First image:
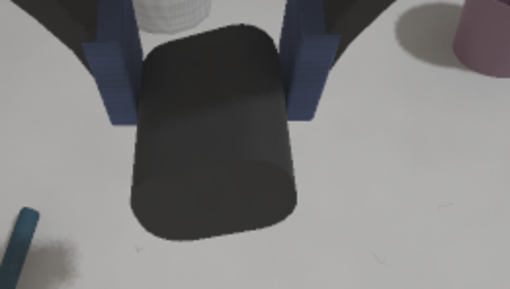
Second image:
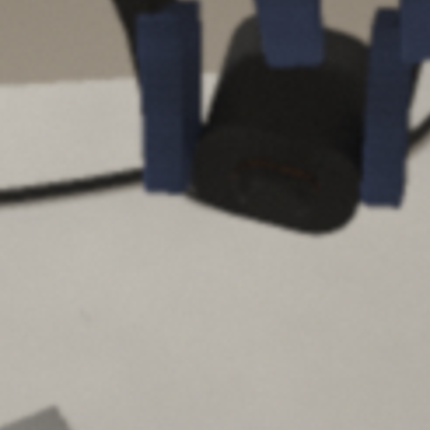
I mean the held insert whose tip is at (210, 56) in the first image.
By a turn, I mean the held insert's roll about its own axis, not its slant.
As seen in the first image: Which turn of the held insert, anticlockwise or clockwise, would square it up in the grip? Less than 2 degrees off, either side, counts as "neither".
clockwise
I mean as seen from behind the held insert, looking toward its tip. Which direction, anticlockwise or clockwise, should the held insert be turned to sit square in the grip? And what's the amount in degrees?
15 degrees clockwise
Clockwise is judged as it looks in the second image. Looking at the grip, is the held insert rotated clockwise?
yes
